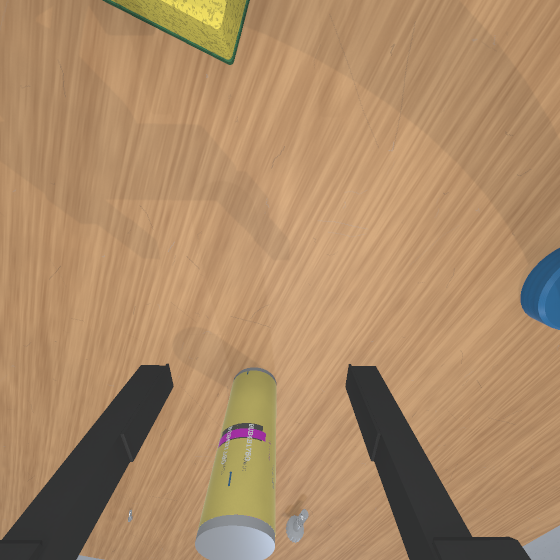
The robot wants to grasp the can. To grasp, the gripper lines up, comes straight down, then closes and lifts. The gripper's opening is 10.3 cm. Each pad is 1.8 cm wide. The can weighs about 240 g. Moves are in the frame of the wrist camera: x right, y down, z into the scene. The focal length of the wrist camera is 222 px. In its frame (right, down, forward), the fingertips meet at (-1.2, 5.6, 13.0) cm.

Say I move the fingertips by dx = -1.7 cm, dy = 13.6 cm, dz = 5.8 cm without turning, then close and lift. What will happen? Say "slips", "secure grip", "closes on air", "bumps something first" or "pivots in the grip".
slips

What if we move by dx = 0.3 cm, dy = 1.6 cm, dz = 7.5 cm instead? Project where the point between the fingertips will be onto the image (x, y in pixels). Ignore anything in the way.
(270, 358)

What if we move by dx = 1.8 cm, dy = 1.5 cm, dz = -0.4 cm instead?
(289, 404)
